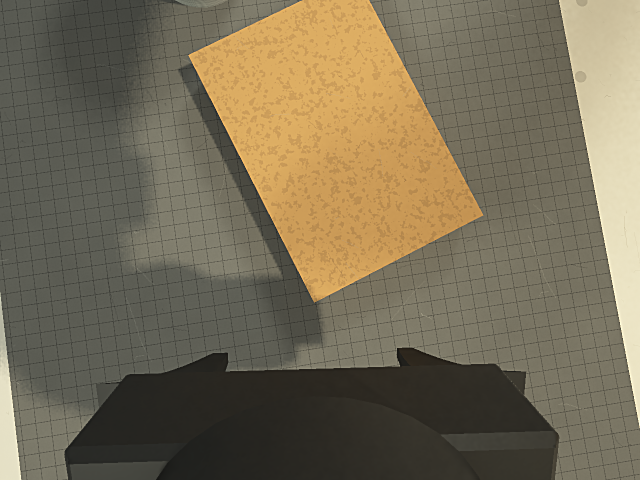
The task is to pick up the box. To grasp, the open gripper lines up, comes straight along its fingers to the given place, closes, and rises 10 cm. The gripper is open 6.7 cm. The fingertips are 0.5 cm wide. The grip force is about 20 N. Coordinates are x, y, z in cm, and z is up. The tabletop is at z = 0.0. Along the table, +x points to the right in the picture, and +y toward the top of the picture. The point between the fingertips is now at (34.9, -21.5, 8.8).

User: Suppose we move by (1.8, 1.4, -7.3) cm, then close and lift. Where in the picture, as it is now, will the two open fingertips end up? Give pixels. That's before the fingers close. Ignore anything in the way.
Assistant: (284, 303) and (401, 300)

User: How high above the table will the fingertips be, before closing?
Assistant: 1.5 cm

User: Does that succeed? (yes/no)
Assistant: no
